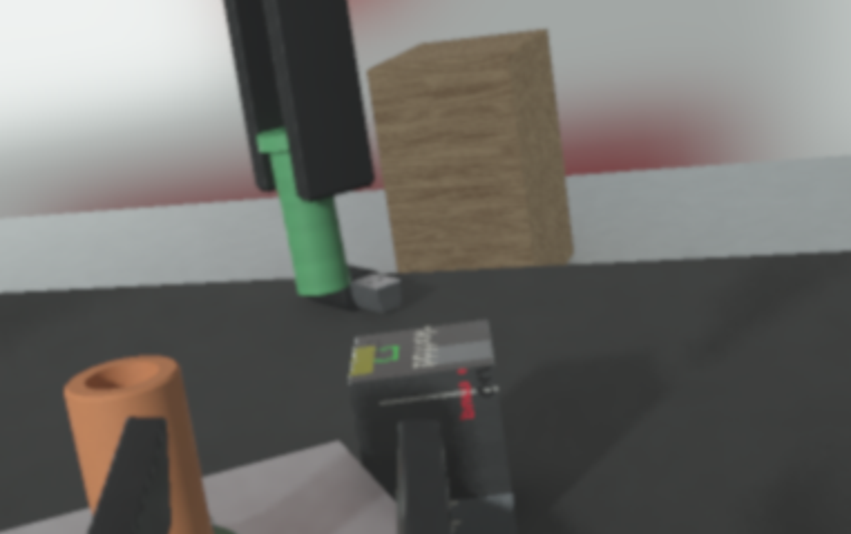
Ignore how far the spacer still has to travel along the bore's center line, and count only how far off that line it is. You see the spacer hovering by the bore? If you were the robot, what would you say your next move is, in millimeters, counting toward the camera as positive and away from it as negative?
+12.5 mm
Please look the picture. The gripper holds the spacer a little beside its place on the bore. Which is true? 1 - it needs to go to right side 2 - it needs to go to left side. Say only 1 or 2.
2
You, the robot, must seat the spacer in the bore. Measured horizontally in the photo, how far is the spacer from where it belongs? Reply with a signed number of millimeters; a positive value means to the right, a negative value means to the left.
+27.7 mm
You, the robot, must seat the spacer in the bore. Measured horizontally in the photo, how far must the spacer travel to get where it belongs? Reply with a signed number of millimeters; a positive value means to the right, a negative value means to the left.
-27.7 mm
